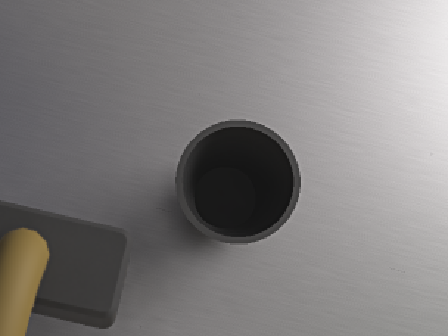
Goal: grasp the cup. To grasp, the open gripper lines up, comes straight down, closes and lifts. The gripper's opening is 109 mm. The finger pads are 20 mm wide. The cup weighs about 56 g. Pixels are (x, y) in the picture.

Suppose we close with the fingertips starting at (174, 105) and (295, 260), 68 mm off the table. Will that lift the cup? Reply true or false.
true
